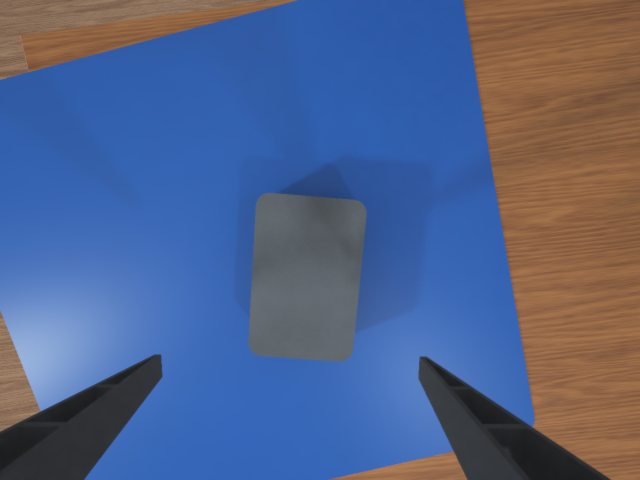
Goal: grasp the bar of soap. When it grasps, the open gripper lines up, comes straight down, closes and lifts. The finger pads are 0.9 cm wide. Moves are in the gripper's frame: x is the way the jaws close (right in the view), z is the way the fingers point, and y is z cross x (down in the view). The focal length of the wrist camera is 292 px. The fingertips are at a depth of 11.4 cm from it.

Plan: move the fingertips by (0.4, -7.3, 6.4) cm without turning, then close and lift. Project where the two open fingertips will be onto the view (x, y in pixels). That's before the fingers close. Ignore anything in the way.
(220, 185) and (393, 187)

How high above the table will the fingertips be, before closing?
1.3 cm

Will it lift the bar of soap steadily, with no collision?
No
